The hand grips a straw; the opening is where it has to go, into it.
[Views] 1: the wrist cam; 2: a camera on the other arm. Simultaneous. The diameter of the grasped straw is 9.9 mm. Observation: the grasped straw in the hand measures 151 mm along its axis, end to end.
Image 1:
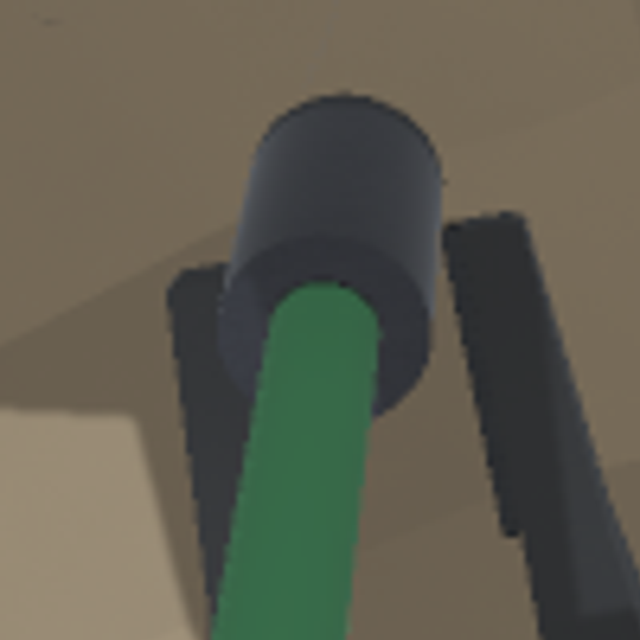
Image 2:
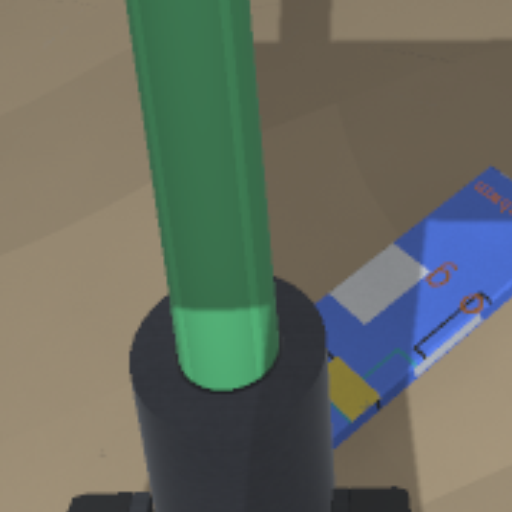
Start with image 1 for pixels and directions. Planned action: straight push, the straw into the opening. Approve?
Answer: Yes. It's lined up and straight, so slide it straight in.

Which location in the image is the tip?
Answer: (324, 333)

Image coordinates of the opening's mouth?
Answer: (324, 333)

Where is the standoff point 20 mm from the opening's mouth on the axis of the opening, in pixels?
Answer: (308, 438)

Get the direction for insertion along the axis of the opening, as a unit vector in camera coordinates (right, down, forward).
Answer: [0.00, -0.40, 0.92]

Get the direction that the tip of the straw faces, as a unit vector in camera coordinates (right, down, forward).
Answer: [0.00, -0.40, 0.92]

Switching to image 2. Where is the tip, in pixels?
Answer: (228, 346)

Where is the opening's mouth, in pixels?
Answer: (228, 347)

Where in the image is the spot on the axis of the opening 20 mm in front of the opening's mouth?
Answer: (212, 204)

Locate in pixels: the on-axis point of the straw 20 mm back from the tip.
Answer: (211, 203)

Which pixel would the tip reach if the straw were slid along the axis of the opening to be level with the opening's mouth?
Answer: (228, 347)

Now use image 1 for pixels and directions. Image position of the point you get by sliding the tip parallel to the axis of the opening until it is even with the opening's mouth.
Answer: (324, 333)
